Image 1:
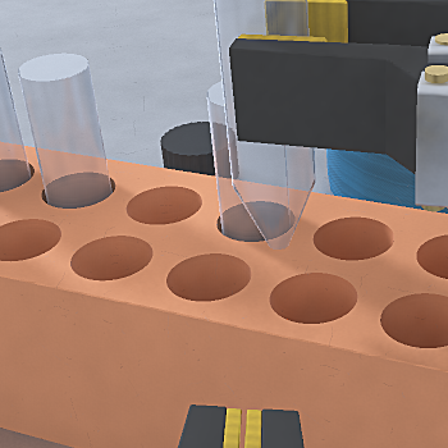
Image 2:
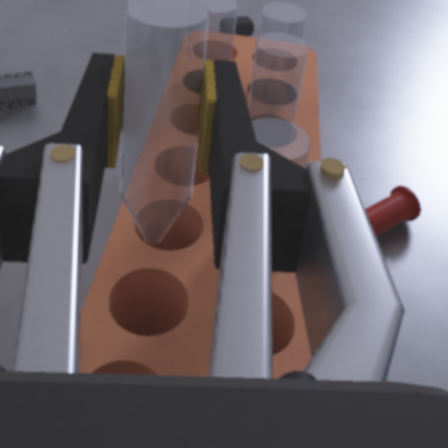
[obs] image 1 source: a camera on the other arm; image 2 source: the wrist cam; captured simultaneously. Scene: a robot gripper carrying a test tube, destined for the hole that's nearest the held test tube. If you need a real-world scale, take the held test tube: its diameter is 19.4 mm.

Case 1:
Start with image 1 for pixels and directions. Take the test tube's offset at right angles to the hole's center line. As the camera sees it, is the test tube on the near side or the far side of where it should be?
the far side
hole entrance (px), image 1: [313, 297]
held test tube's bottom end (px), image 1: [278, 244]
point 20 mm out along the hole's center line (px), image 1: [309, 228]
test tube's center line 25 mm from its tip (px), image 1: [271, 151]
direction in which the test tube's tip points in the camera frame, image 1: [0.05, 0.81, 0.59]
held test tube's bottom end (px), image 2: [153, 237]
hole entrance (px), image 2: [148, 300]
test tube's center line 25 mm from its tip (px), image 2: [157, 165]
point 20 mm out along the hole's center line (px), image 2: [152, 245]
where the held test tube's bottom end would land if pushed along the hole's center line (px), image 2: [150, 276]
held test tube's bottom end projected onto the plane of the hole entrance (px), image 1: [282, 294]
